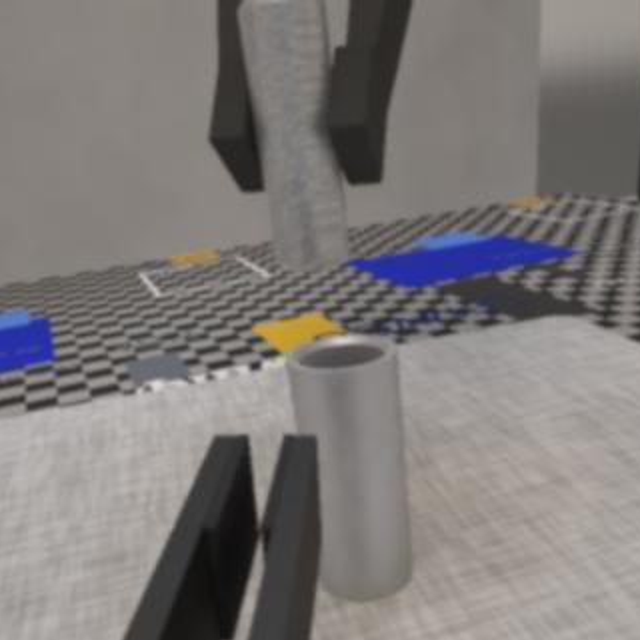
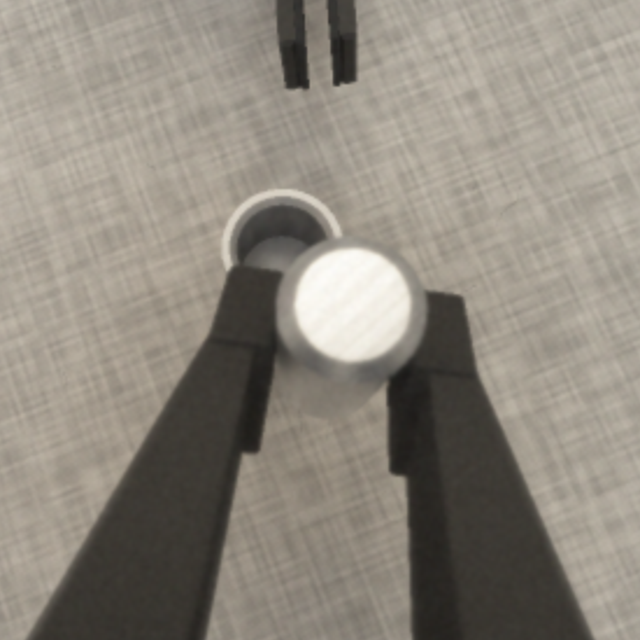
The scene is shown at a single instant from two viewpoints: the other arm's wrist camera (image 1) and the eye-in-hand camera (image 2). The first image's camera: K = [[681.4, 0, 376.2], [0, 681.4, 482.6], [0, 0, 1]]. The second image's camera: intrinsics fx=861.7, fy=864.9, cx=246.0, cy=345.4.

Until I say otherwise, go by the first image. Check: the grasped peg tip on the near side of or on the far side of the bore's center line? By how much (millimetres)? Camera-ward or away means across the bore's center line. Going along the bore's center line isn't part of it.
far side, 23.9 mm

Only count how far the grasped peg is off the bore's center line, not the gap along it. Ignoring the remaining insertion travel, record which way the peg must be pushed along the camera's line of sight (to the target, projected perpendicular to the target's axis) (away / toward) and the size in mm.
Toward, 23.9 mm

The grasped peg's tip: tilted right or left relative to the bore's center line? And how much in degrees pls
0 degrees

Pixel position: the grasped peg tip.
(314, 265)

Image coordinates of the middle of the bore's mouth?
(341, 351)

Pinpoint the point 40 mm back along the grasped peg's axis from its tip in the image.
(285, 39)

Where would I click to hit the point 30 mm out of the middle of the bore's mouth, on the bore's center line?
(321, 178)

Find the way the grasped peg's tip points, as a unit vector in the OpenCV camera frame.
[0.08, 0.87, 0.49]

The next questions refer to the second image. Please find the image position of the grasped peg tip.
(327, 370)

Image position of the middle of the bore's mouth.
(282, 247)

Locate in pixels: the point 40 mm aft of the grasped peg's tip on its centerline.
(347, 318)

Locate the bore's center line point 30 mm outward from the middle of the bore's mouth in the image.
(283, 186)

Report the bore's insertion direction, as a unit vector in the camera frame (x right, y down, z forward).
[0.04, 0.17, 0.98]

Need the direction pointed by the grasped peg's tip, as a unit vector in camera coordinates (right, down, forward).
[0.04, 0.17, 0.98]

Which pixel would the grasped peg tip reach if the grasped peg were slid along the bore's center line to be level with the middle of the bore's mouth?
(323, 379)

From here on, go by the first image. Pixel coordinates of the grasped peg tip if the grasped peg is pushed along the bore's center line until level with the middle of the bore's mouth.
(321, 319)

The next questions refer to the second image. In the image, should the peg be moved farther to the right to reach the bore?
No

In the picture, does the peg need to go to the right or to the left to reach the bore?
It needs to go to the left.
